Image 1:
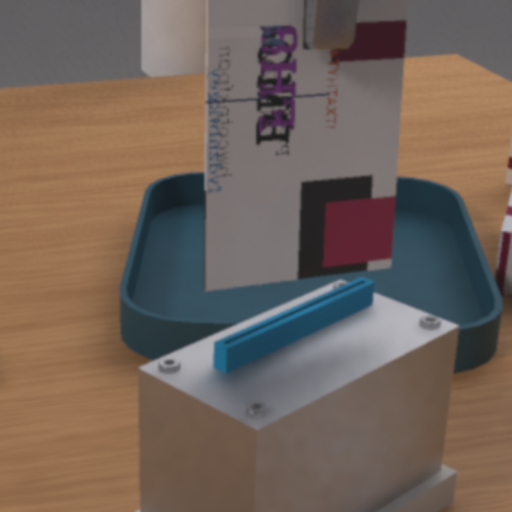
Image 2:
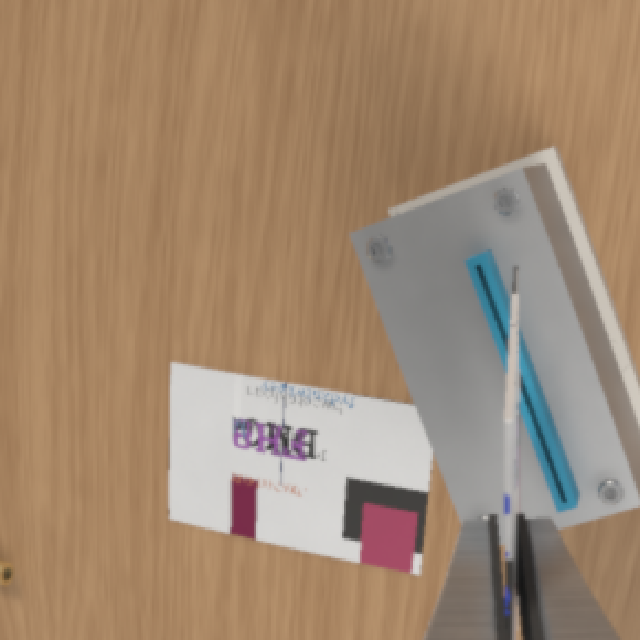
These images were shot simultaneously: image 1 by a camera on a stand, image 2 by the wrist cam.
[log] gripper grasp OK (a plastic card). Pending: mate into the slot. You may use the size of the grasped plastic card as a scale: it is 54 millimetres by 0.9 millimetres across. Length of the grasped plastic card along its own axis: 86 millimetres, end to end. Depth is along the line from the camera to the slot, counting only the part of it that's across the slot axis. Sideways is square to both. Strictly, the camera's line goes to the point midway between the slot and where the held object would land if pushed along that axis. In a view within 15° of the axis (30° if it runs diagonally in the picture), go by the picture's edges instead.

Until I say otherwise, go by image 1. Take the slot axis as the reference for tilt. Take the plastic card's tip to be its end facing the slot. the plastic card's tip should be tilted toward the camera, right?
no
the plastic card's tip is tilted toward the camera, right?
yes
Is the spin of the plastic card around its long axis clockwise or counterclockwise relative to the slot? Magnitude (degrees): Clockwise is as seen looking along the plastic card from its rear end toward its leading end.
Clockwise, 20°
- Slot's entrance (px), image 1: [298, 310]
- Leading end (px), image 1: [300, 278]
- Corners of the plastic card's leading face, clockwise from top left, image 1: [208, 290], [384, 267], [386, 268], [210, 290]
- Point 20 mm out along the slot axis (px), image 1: [302, 239]
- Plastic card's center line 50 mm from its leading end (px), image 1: [307, 81]
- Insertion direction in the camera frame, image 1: [0.01, 0.88, 0.47]
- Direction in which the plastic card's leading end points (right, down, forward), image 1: [0.01, 0.94, 0.34]
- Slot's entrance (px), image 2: [522, 387]
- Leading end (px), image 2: [517, 399]
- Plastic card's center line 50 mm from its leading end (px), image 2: [513, 507]
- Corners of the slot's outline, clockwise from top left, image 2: [476, 270], [482, 269], [566, 497], [560, 499]
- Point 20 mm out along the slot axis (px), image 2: [508, 414]
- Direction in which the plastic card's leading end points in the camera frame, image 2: [0.08, -0.24, 0.97]
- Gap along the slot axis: 9.0 mm
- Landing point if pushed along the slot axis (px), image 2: [523, 387]
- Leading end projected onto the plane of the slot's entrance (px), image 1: [298, 310]
